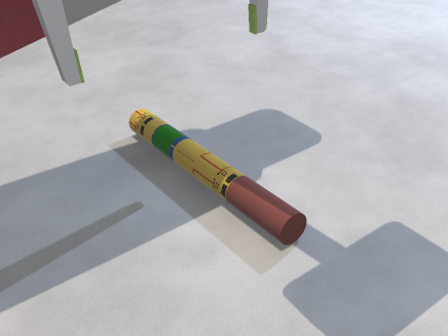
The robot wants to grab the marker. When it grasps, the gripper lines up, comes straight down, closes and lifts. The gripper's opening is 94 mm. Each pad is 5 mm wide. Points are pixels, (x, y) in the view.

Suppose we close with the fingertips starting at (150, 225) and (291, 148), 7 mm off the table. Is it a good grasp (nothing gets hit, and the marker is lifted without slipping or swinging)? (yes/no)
yes
